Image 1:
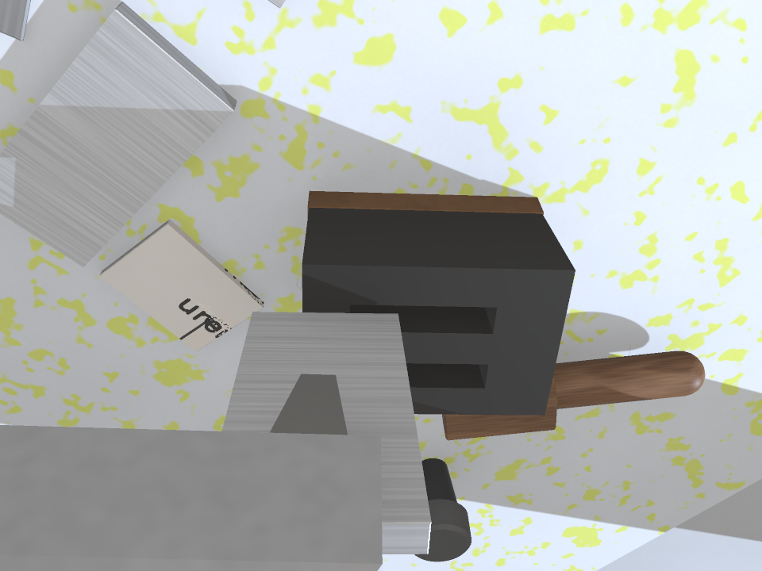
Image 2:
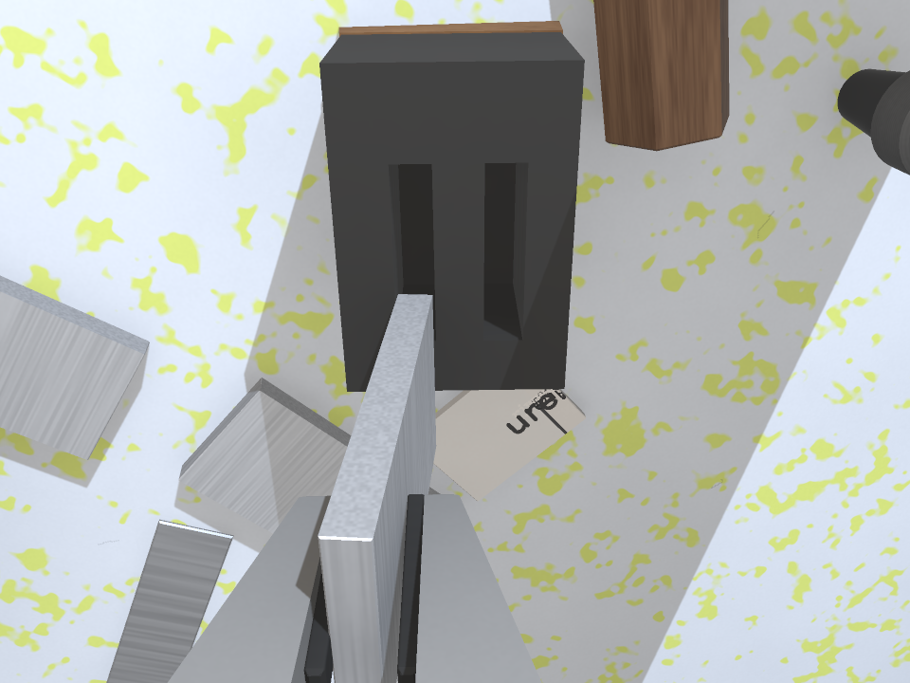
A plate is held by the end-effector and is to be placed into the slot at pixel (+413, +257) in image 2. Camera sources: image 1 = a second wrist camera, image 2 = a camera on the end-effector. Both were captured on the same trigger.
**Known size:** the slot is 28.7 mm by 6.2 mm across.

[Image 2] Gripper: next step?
Tilt the plate's tail end 5 degrees right, pivoting on its tip. Move the plate 2.1 mm left and 18.9 mm closer to the camera. Then push it straight in.

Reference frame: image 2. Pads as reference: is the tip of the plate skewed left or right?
right
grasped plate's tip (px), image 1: (325, 324)
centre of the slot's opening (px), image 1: (422, 319)
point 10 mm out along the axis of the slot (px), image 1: (427, 348)
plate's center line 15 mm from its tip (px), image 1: (323, 365)
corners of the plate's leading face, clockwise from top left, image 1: (252, 311), (398, 313), (396, 337), (253, 335)
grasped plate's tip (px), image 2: (418, 373)
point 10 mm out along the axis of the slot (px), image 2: (410, 284)
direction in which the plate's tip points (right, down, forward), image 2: [0.08, -0.46, 0.88]
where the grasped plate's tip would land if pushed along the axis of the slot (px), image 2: (418, 366)
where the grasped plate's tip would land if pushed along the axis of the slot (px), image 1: (326, 318)
